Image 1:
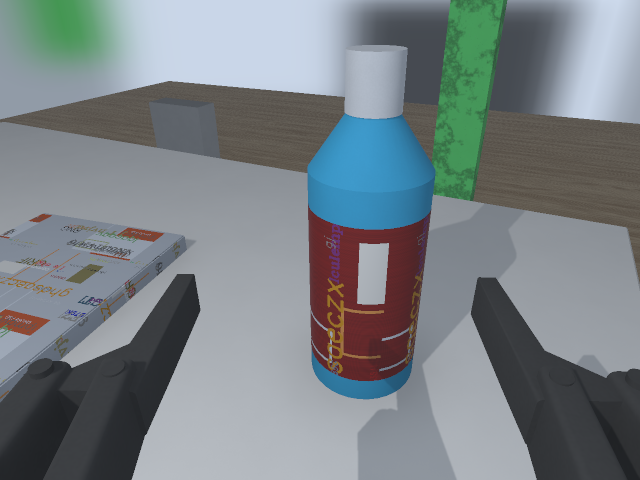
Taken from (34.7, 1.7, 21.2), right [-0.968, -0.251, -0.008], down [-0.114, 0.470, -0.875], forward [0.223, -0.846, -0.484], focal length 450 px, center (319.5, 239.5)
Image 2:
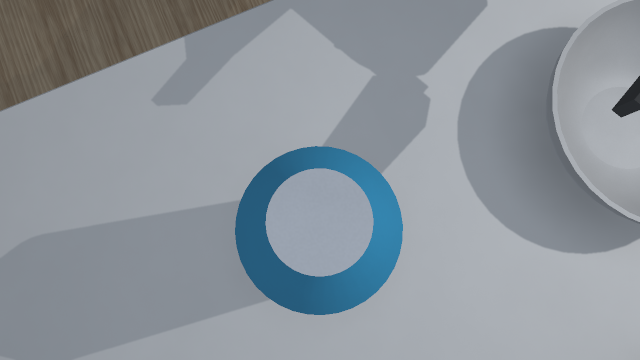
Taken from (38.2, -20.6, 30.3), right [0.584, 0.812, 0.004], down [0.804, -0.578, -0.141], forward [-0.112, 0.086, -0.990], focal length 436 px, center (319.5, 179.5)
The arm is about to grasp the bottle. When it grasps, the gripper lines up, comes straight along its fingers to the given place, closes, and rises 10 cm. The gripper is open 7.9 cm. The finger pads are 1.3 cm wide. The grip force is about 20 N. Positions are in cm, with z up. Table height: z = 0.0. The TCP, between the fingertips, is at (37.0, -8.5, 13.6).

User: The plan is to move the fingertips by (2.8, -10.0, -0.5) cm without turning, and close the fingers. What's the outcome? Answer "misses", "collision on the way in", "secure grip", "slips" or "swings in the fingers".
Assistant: collision on the way in
